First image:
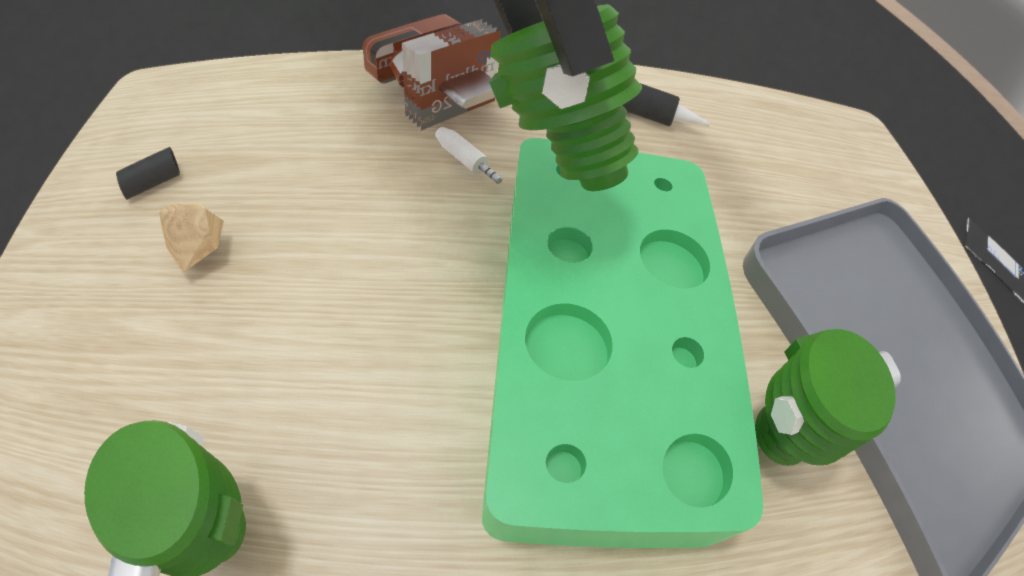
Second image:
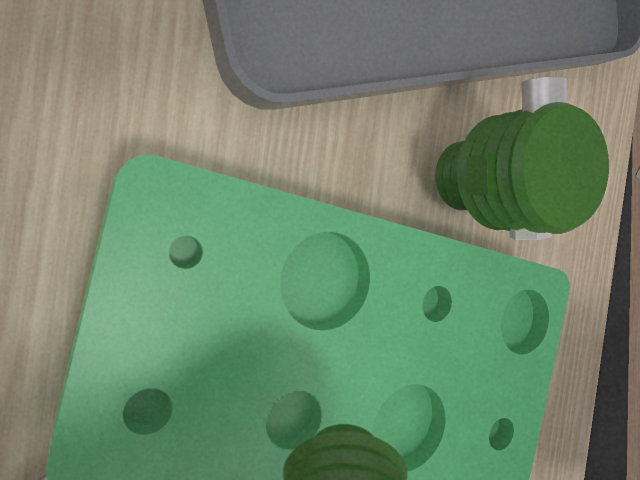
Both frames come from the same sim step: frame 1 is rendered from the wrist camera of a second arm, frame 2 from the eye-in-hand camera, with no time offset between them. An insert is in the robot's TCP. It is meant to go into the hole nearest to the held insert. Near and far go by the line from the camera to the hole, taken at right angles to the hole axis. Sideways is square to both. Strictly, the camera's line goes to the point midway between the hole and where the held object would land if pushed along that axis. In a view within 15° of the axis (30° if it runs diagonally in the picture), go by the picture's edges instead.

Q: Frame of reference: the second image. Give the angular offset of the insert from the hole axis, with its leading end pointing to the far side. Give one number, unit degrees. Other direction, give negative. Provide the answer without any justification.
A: -1
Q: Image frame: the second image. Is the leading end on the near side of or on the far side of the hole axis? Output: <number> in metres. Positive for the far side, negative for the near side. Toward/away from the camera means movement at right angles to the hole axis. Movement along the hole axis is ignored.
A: -0.0051
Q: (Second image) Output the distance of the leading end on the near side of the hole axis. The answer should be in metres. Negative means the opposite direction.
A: 0.0051
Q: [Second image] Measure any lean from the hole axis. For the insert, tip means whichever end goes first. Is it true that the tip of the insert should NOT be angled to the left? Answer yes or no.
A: no
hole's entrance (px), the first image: x=570, y=244
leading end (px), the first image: x=605, y=179
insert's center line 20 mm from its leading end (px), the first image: x=585, y=121
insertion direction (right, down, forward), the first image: [-0.08, 0.57, 0.81]
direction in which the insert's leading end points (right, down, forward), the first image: [0.36, 0.78, 0.51]
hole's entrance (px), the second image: x=295, y=420
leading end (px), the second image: x=344, y=449
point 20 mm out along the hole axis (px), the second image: x=326, y=454
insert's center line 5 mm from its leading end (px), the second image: x=344, y=468
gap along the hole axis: 0.0300 m
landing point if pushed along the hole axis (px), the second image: x=293, y=399
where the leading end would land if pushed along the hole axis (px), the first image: x=586, y=241
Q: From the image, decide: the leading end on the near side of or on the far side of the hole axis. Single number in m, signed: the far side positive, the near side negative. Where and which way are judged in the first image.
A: 0.0033
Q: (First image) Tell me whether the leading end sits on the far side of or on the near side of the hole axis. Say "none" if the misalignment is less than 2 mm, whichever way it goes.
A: far side
